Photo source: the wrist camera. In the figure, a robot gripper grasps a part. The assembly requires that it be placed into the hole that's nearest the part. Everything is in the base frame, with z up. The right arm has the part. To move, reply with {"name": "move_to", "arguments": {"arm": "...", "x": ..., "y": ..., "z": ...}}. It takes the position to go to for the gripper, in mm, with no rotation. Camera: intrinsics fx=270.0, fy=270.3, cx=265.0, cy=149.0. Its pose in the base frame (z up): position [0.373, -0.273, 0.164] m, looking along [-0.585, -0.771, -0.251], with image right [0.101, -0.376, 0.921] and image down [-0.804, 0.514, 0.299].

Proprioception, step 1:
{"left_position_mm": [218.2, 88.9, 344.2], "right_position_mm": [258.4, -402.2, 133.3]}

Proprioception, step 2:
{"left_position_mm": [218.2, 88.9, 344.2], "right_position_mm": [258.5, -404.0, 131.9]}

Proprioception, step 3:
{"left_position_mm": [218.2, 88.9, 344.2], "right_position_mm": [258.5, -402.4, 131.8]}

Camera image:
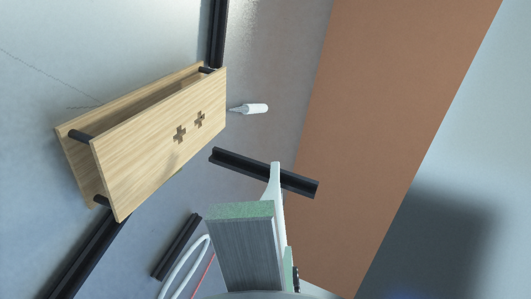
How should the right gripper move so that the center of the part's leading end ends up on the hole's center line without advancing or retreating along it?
{"name": "move_to", "arguments": {"arm": "right", "x": 265.0, "y": -403.2, "z": 131.8}}
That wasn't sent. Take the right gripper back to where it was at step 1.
{"name": "move_to", "arguments": {"arm": "right", "x": 258.4, "y": -402.2, "z": 133.3}}
